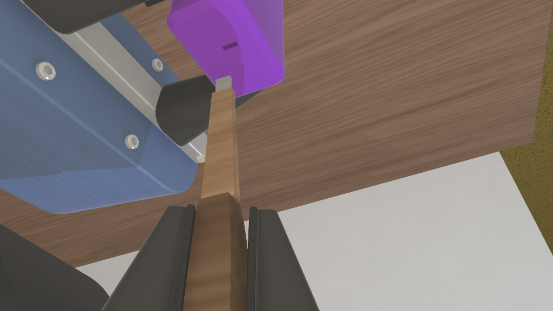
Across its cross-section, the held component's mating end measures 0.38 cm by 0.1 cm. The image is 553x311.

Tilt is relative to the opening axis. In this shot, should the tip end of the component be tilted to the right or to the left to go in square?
It should be tilted to the right.

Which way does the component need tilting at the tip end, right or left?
Right

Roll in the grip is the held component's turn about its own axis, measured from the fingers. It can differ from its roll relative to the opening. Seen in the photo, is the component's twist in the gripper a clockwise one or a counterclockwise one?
It's a counterclockwise twist.

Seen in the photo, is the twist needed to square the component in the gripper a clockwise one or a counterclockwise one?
It's a clockwise twist.

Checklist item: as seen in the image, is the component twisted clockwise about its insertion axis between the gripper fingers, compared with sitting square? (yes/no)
No

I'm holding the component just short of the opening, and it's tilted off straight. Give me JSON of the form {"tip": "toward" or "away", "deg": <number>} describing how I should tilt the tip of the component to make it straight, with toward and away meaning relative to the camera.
{"tip": "toward", "deg": 2}

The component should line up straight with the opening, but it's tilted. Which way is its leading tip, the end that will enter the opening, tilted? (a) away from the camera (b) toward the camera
a

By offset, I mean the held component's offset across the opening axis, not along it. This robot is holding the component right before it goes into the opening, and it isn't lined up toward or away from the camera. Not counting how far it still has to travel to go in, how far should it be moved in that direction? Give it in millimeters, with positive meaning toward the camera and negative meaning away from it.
+2 mm

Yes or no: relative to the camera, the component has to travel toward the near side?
Yes

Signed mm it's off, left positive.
1 mm

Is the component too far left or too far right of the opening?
left

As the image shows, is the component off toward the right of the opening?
No
